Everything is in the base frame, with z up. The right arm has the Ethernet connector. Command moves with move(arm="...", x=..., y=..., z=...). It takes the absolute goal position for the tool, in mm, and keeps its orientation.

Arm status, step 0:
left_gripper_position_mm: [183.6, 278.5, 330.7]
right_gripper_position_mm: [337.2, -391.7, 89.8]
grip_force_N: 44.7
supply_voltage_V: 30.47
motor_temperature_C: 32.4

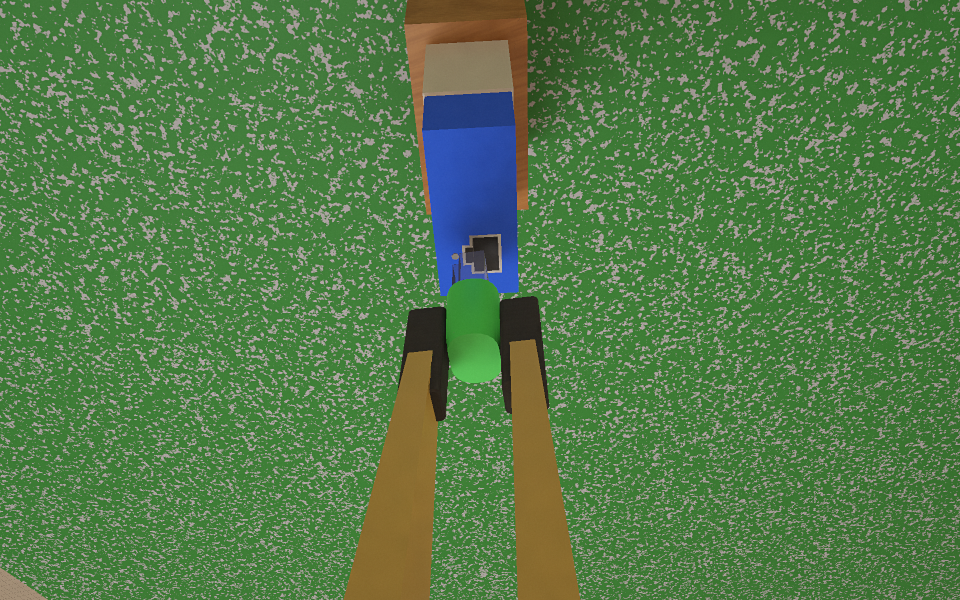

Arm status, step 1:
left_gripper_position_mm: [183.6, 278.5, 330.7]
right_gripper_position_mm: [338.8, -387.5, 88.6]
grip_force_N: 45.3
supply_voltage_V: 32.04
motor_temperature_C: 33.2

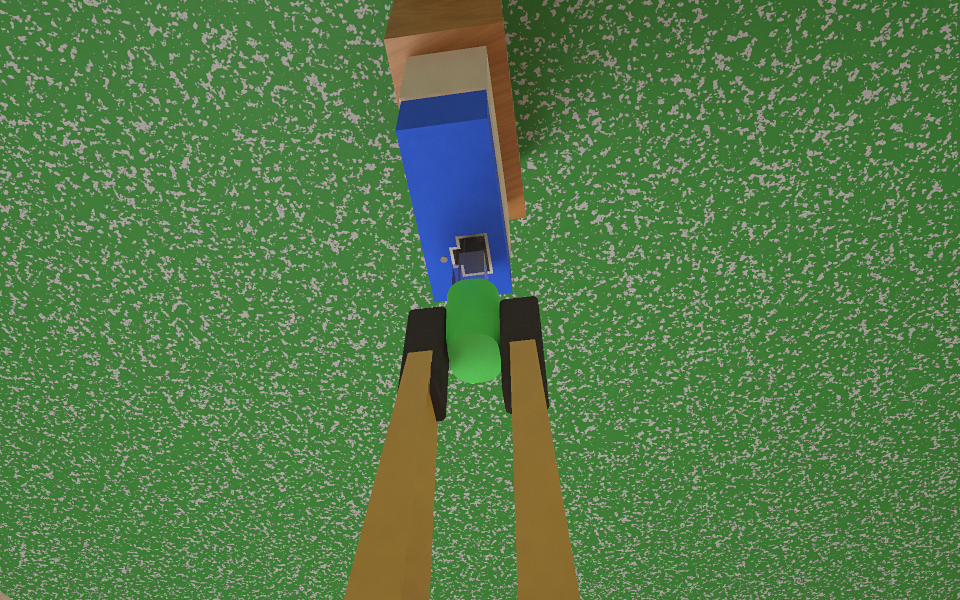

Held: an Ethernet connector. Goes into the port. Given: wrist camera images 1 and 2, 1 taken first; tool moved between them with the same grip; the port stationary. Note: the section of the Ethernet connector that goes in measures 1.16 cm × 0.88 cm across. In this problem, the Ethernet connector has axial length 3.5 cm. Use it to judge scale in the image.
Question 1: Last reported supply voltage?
32.04 V
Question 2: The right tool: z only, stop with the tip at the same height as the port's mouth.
move(arm="right", x=338.8, y=-387.5, z=82.0)
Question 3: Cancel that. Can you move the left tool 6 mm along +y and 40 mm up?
move(arm="left", x=183.6, y=284.5, z=370.7)
